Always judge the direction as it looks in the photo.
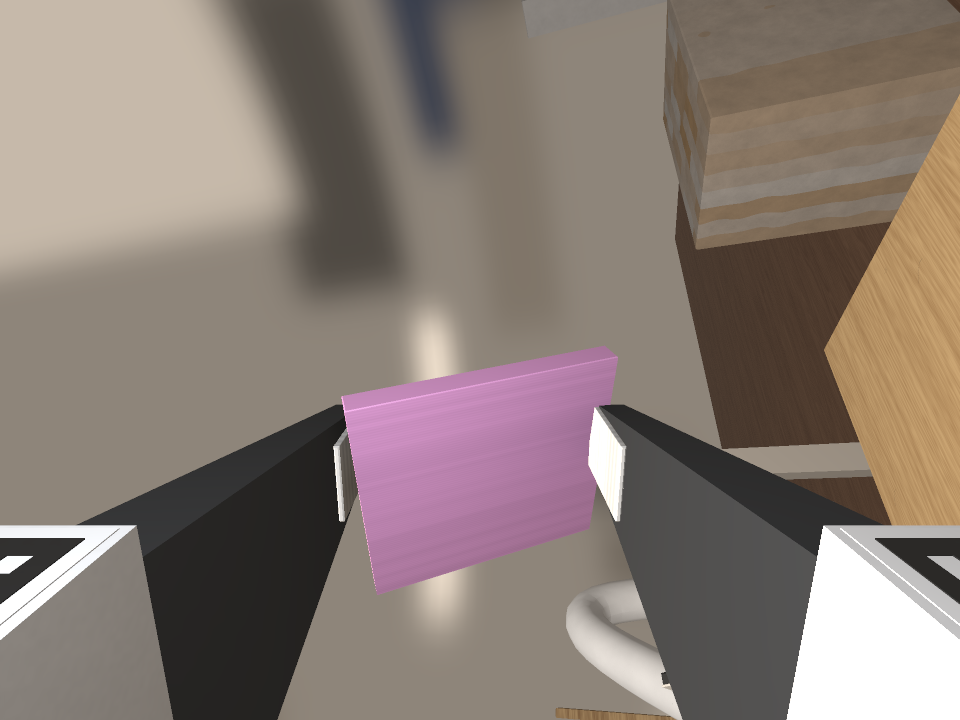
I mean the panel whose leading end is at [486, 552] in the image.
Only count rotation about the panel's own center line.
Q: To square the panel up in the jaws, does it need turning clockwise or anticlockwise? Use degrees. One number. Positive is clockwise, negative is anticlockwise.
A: 20
